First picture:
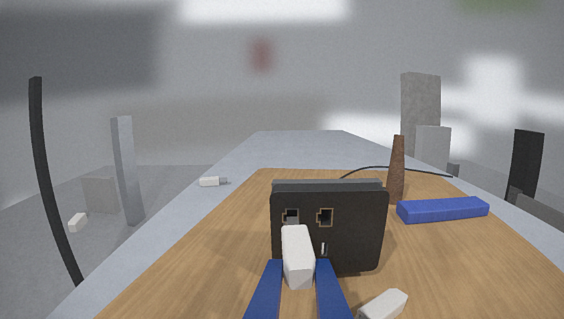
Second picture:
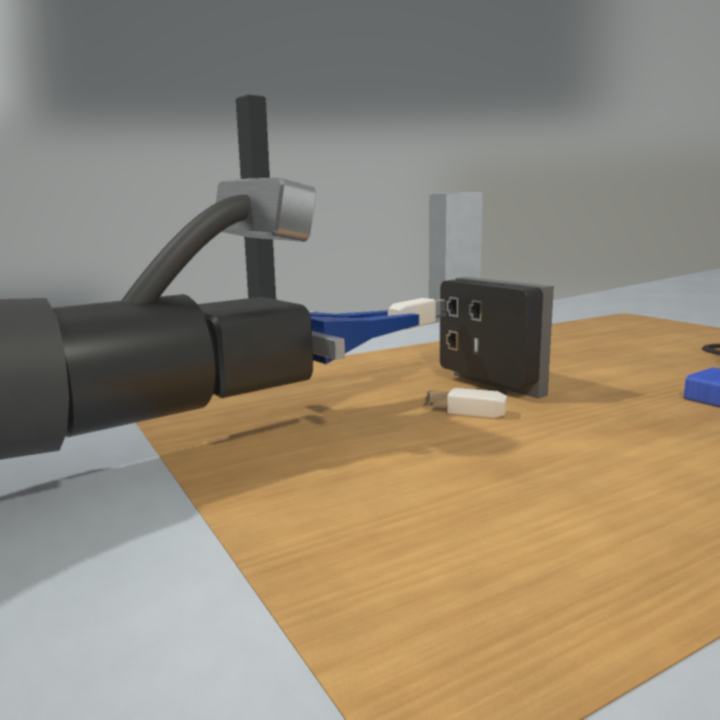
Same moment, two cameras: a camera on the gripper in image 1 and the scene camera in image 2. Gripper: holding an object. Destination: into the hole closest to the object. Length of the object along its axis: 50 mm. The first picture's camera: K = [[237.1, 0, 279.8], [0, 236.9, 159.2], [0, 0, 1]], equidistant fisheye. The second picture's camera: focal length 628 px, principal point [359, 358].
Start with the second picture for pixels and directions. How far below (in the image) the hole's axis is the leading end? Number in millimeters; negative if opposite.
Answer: -0.8

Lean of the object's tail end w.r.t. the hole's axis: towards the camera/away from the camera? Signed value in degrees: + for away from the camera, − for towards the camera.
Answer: -5

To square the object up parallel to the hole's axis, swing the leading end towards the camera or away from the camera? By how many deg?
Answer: Towards, 5°

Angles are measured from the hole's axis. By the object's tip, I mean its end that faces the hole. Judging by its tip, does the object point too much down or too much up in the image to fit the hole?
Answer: up

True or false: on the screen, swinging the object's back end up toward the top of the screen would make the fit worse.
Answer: False
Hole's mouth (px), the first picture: [292, 217]
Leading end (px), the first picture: [292, 224]
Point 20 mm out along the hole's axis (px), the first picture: [291, 232]
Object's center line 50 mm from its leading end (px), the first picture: [300, 279]
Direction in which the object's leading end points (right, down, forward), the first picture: [-0.03, -0.22, 0.97]
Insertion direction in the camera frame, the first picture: [0.07, -0.21, 0.98]
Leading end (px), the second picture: [442, 307]
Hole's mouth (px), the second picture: [453, 306]
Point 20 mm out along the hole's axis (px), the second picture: [433, 310]
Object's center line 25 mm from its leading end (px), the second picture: [418, 312]
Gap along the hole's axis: 11.8 mm
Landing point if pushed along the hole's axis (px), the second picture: [454, 305]
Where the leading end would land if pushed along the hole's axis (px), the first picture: [292, 216]
